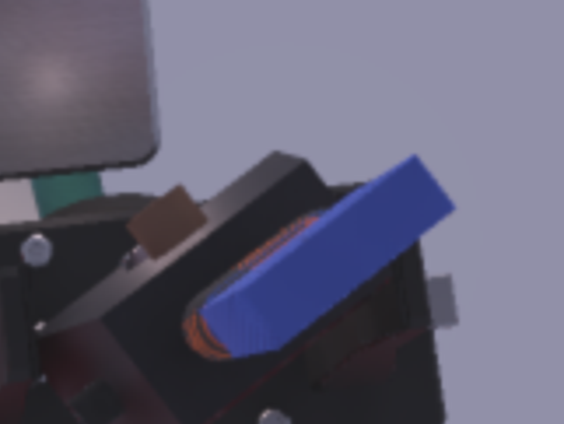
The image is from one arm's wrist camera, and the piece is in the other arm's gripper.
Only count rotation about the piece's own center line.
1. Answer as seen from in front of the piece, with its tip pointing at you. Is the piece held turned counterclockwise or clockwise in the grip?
Counterclockwise
